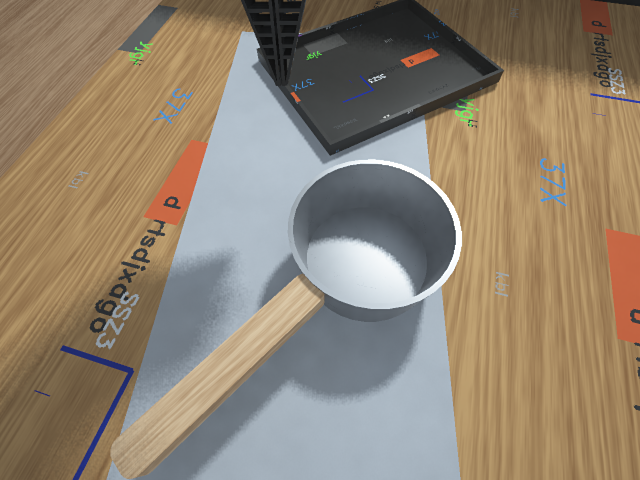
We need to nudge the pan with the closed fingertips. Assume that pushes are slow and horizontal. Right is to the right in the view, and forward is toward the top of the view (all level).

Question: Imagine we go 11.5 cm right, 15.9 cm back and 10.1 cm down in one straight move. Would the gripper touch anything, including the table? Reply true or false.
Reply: true
